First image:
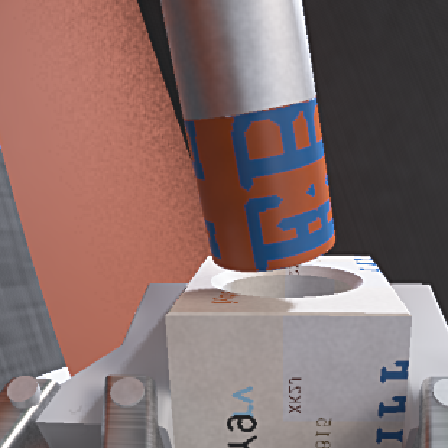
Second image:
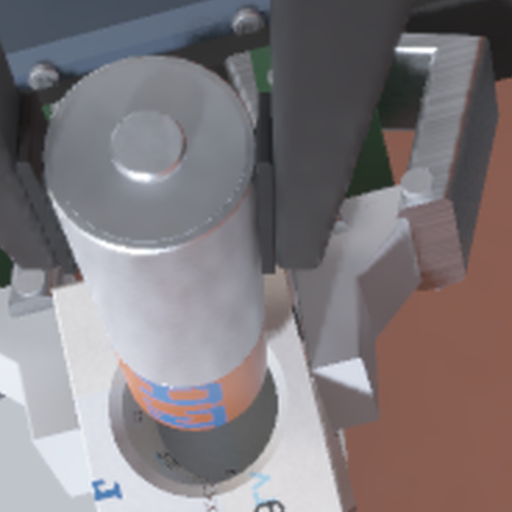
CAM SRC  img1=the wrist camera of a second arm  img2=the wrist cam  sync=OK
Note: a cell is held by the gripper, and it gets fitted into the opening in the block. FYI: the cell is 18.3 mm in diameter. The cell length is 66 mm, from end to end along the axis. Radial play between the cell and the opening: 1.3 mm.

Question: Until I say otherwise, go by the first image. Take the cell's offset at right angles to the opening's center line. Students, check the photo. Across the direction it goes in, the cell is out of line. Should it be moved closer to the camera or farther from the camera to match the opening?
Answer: Farther
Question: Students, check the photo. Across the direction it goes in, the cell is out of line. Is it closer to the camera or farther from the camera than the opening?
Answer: Closer
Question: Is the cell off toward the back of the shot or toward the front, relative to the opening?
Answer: Toward the front
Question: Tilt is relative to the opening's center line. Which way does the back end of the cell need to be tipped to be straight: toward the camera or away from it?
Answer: The back end needs to be tipped away from the camera.
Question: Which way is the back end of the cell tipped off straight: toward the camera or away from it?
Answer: The back end is tipped toward the camera.
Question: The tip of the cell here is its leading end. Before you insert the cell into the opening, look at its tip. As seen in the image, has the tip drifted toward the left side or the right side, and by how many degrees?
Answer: The right side, 9 degrees
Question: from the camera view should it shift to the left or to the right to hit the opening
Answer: to the right
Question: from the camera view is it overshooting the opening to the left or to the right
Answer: to the left
